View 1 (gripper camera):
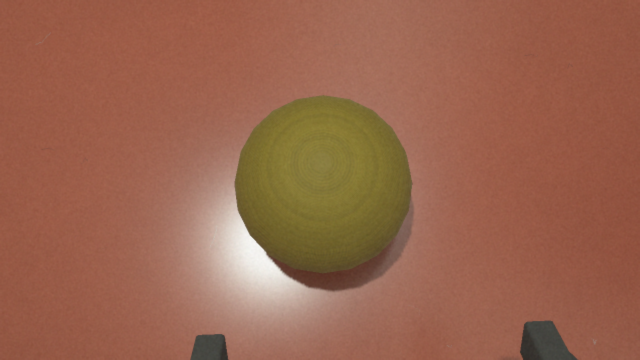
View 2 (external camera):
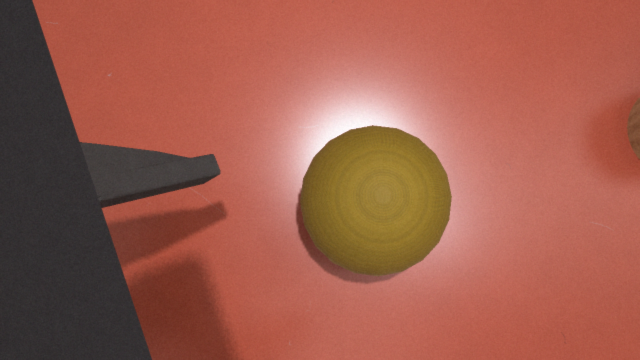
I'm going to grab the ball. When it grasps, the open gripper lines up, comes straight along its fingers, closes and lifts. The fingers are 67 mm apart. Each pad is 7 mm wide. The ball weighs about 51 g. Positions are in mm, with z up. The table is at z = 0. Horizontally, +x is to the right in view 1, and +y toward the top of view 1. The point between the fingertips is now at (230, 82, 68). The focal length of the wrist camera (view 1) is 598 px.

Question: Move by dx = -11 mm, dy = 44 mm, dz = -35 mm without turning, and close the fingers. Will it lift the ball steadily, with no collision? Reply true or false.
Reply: true

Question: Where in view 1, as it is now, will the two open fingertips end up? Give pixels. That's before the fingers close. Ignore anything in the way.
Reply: (216, 192) and (438, 182)

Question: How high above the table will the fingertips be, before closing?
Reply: 33 mm

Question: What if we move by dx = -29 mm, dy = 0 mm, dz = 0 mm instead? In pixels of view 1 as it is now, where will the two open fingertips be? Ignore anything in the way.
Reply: (101, 349) and (394, 337)

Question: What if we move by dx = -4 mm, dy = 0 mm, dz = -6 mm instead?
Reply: (212, 348) and (495, 336)

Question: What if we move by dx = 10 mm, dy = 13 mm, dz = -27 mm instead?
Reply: (280, 295) and (523, 285)

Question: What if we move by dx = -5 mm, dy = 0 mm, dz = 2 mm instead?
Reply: (204, 349) and (502, 337)

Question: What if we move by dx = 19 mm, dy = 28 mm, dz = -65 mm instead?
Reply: (317, 254) and (511, 246)
